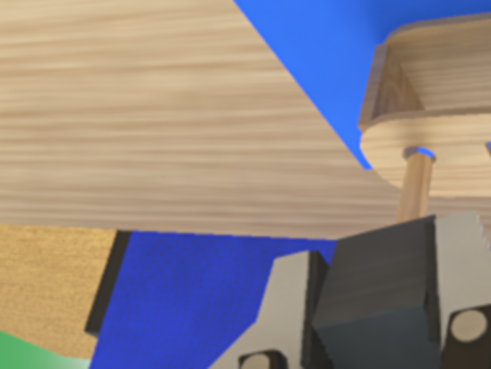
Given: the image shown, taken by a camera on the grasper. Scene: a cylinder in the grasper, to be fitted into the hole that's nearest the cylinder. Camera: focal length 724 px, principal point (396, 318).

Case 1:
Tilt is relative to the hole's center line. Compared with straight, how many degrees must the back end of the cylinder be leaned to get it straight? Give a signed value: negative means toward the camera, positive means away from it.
+32.8°
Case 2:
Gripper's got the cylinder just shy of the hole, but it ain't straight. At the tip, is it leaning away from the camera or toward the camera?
Away
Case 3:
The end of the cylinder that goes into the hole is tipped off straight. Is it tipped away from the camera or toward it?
away
